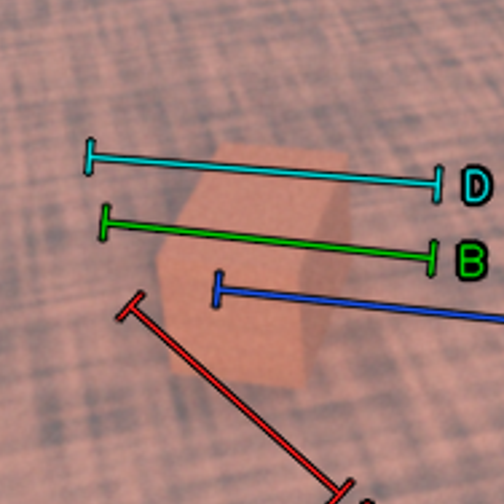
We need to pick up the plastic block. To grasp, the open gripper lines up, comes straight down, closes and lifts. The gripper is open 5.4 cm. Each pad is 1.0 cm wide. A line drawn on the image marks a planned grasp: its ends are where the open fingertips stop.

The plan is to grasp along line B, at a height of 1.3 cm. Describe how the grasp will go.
It's held firmly, and lifts cleanly.
